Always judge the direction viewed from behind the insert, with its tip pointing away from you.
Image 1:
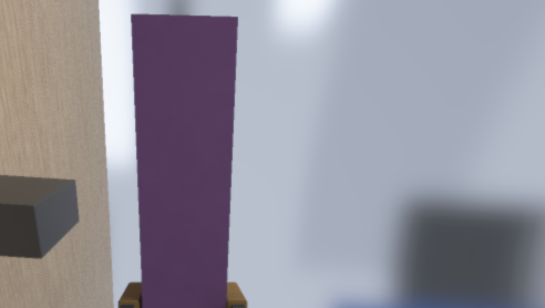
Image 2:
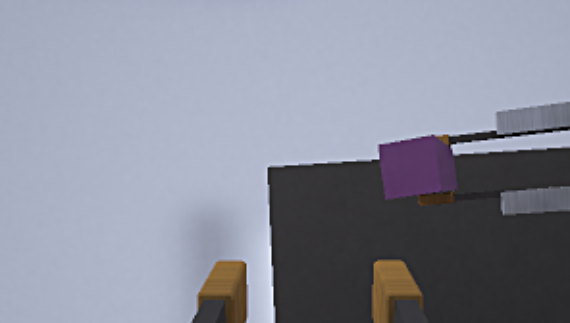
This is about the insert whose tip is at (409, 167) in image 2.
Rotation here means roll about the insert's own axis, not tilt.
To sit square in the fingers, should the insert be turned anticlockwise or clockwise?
anticlockwise
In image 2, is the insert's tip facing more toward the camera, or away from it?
toward
